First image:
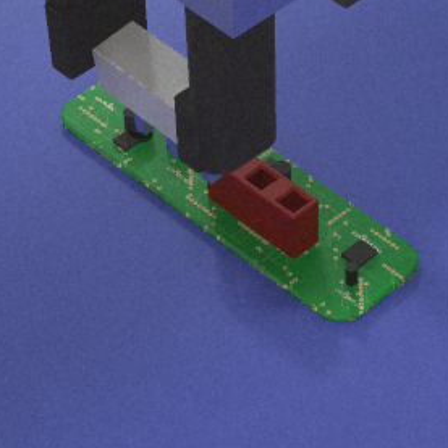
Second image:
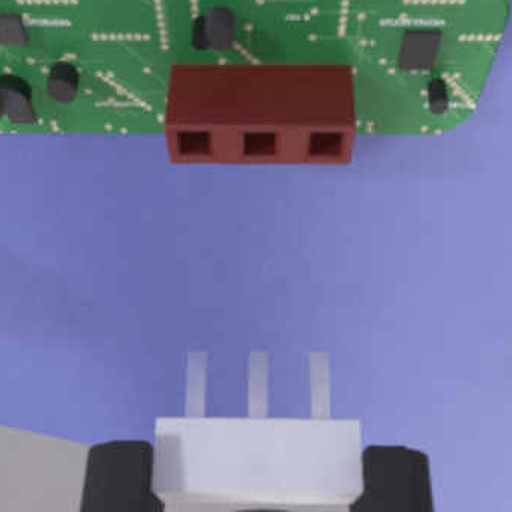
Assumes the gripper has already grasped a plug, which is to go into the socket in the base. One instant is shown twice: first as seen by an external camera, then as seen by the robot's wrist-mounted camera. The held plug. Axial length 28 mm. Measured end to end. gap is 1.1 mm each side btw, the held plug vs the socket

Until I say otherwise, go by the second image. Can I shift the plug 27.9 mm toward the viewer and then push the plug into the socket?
No. Tilt the plug's rear end 6° toward the viewer, pivoting on its leading end. Then make that move, and slide it straight in.
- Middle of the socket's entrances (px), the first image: (261, 177)
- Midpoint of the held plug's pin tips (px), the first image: (178, 152)
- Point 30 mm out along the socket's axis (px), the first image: (258, 92)
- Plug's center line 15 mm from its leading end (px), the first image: (171, 110)
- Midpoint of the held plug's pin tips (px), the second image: (258, 354)
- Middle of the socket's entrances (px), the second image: (259, 146)
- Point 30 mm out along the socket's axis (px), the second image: (256, 287)
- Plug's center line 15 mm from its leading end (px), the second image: (257, 427)
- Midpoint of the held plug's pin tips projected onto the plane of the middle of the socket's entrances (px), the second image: (260, 239)
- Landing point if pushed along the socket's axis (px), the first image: (184, 231)
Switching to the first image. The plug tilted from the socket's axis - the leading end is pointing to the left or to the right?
Right
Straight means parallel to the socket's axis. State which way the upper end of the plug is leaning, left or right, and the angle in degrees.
Left, 4 degrees
